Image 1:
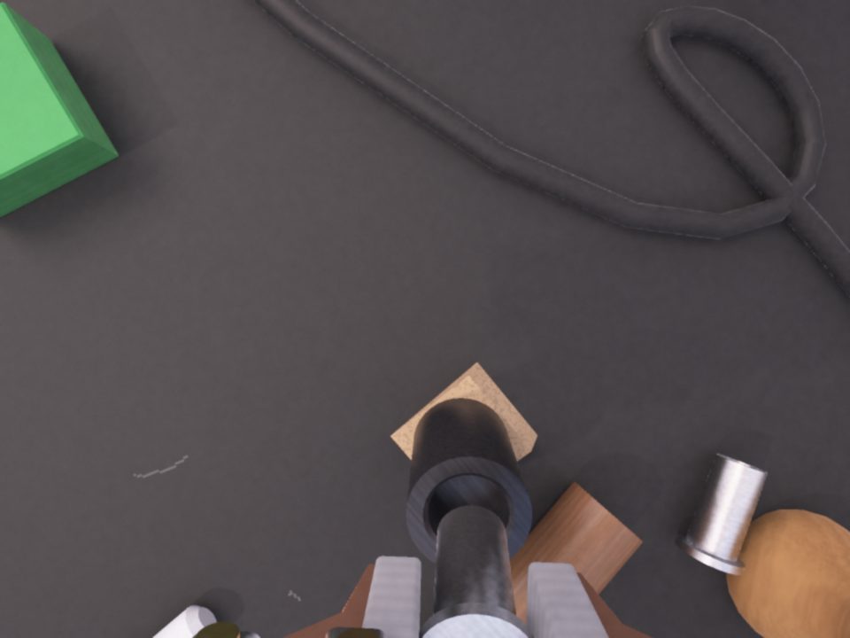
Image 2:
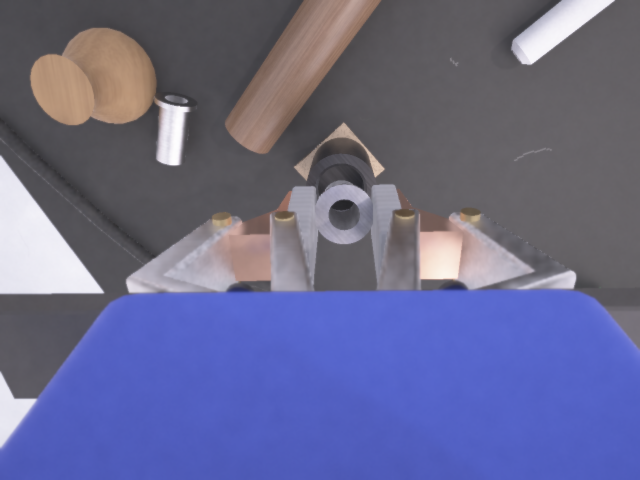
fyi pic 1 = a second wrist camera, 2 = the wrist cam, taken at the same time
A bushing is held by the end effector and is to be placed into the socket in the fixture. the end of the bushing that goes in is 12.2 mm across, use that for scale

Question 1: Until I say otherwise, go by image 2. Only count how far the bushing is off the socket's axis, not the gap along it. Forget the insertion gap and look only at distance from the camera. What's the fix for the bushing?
Move it toward the camera.
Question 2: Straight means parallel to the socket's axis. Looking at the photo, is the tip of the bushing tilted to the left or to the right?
To the left.
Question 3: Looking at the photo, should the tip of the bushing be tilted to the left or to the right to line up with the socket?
To the right.
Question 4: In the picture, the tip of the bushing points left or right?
left
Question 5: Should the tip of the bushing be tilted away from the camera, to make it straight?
No
